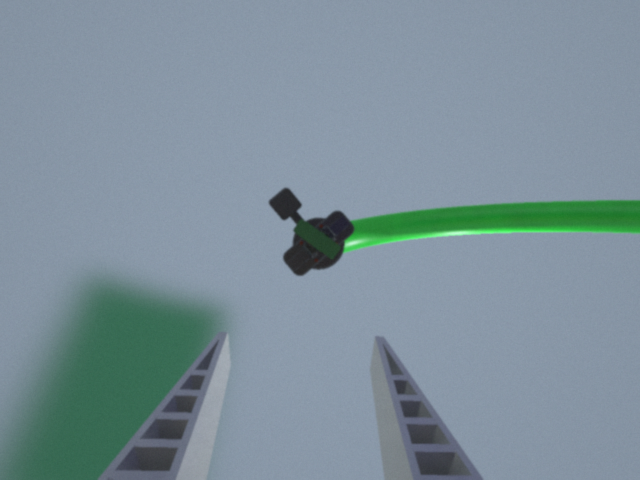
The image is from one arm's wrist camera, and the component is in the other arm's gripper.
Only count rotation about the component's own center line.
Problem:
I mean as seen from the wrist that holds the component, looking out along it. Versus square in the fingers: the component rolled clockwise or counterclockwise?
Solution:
Clockwise

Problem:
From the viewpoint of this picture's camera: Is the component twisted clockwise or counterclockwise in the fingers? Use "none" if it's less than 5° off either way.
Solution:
Counterclockwise

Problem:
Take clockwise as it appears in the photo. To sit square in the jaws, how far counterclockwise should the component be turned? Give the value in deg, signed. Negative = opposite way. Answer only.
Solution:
-14

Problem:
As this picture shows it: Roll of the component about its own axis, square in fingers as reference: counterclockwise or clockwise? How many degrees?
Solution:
Counterclockwise, 14°

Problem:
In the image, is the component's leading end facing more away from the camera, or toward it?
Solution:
Toward
